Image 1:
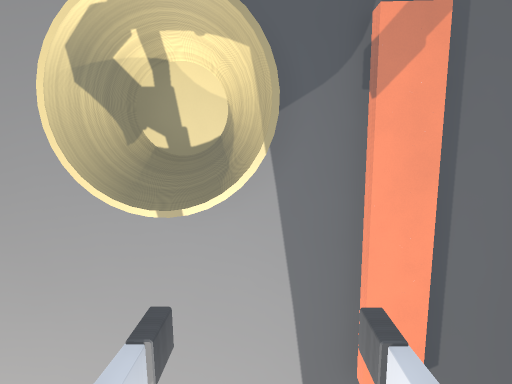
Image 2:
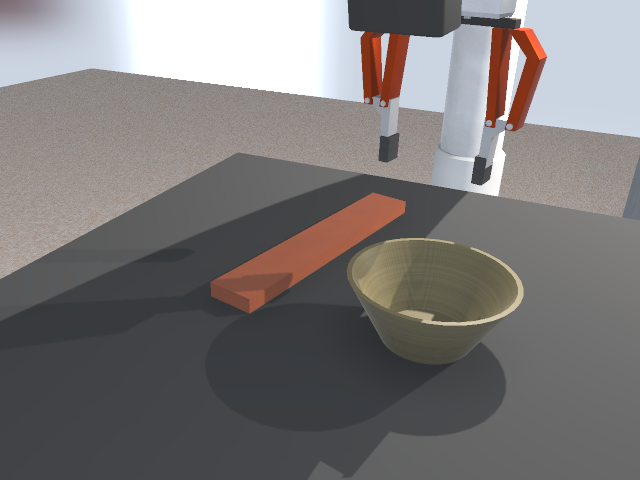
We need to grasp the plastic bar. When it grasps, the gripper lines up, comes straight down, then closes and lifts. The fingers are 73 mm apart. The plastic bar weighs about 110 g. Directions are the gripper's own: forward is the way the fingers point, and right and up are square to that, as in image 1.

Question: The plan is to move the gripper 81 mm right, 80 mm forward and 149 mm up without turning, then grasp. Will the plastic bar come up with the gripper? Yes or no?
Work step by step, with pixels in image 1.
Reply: Open fingertips: [340, 7] and [469, 4]
Their height above the table: 8 mm
Way in: clear.
The fingers overlap it by 4 mm from their tips.
Width at the pads: 39 mm
Once gripped, the pads press on it head-on.
Weight: about 110 g
Center of mass: [398, 213], 119 mm horizontally from the middle of where it's gripped
The pads can hold that.
Answer: Yes

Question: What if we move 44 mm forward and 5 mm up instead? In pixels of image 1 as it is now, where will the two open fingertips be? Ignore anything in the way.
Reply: [196, 270] and [333, 270]

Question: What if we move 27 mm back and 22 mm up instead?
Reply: [142, 314] and [390, 315]
